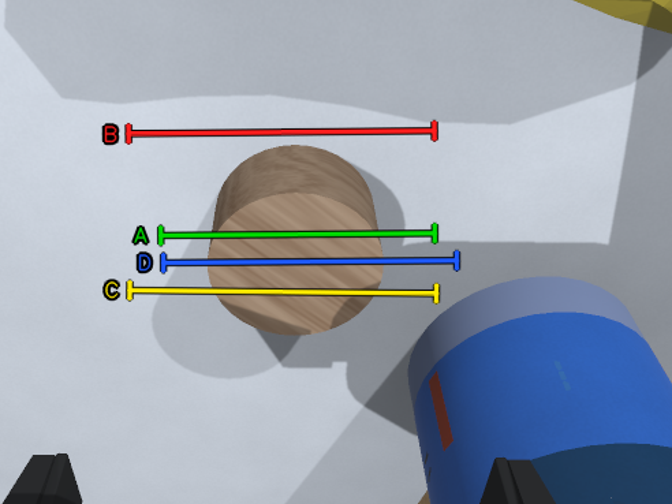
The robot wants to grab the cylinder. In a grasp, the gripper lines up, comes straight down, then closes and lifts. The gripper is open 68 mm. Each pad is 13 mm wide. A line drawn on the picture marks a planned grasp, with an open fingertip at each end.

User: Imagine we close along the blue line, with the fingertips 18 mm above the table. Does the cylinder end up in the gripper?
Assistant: Yes
